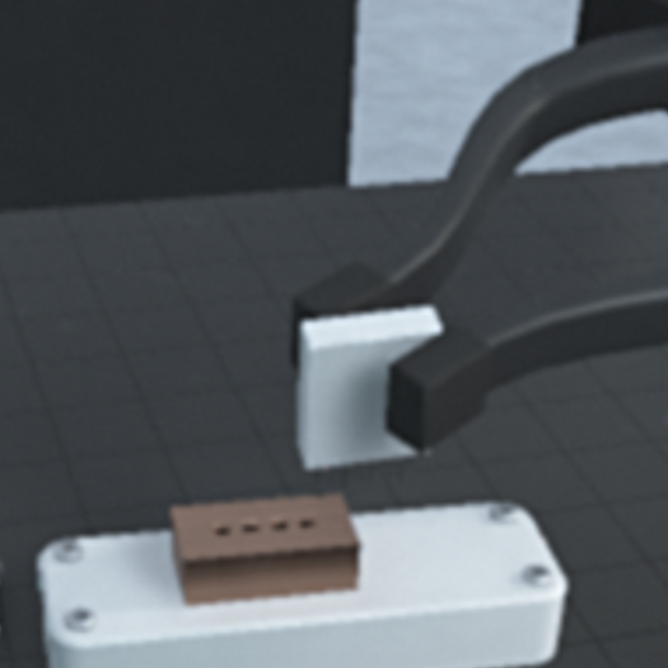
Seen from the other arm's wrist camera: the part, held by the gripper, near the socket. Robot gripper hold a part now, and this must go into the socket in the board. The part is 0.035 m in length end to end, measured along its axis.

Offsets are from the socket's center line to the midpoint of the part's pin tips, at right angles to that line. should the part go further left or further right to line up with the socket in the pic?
further left

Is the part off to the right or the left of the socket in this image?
The right

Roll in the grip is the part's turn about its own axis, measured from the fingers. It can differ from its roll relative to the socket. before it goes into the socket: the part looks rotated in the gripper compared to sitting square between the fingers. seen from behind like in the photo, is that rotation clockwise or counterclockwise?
clockwise

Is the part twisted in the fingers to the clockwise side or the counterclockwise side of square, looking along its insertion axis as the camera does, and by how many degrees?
the clockwise side, 31.4 degrees

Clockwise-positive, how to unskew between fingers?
-31.4°

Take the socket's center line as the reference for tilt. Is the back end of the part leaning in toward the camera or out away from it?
toward

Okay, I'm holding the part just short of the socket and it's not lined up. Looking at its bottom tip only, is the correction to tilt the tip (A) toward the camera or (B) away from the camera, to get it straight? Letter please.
A

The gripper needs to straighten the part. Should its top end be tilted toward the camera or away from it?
away
